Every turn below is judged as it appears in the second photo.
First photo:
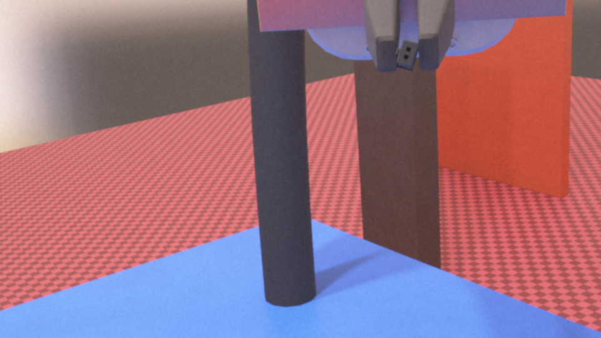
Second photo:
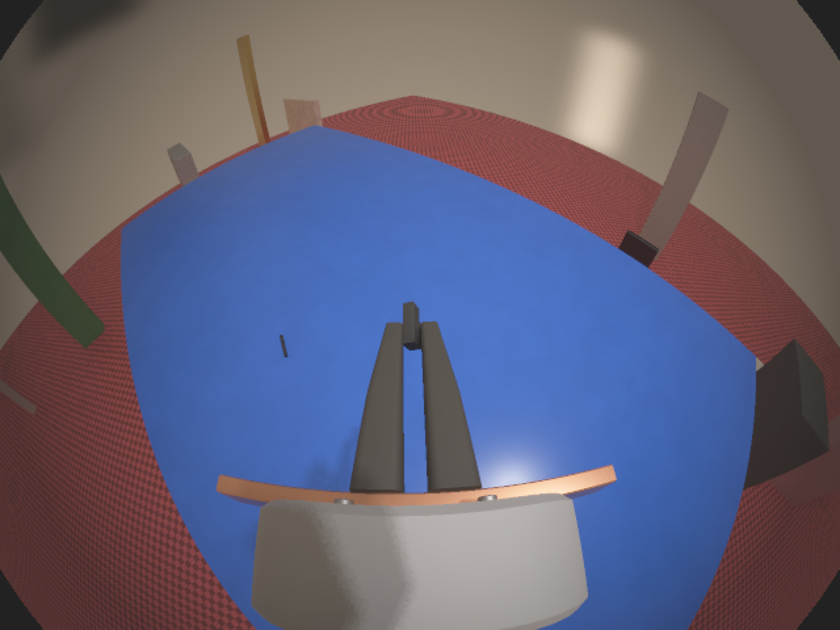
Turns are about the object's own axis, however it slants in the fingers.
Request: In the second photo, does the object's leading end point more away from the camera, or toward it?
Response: Away

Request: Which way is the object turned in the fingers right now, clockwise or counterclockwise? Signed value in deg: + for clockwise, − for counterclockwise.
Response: -19
